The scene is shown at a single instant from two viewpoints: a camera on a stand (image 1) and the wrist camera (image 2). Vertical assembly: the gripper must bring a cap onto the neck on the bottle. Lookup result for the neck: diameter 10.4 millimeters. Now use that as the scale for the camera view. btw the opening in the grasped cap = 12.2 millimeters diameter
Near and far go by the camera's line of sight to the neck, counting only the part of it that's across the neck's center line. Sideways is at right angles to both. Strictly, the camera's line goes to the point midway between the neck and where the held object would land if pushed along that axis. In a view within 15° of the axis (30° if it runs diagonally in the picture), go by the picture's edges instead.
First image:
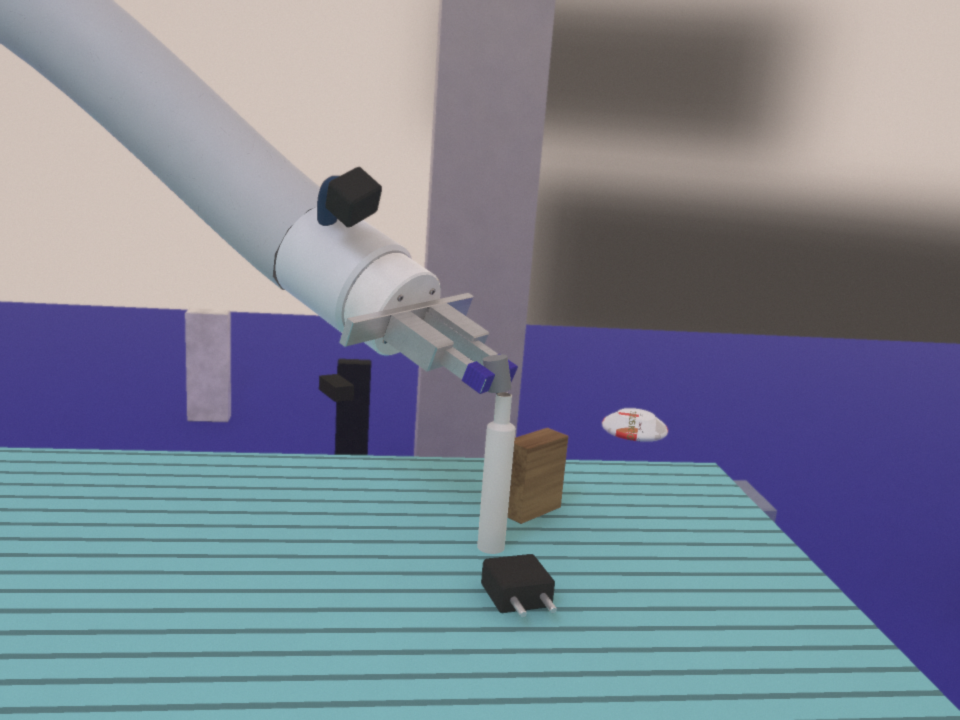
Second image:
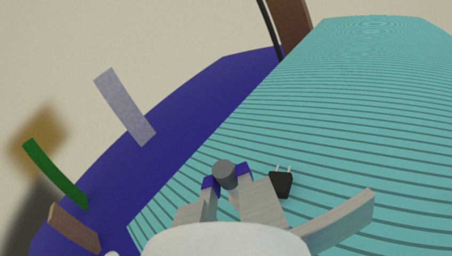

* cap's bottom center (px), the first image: (499, 389)
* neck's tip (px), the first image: (503, 394)
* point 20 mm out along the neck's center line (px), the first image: (506, 364)
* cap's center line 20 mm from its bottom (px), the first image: (495, 359)
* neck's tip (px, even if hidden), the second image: (228, 182)
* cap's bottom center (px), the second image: (229, 181)
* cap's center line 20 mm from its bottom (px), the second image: (222, 169)
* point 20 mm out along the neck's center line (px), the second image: (217, 168)
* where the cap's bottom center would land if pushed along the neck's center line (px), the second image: (231, 183)
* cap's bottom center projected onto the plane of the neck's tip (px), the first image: (498, 394)

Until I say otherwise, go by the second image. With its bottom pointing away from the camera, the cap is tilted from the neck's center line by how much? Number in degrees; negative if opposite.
+11.9

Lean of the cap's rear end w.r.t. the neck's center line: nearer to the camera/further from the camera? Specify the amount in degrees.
nearer, 11.9°

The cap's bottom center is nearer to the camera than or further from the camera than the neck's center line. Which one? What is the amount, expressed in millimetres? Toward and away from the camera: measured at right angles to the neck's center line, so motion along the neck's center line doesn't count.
nearer, 3.0 mm

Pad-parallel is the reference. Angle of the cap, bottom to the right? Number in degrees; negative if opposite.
-5.1
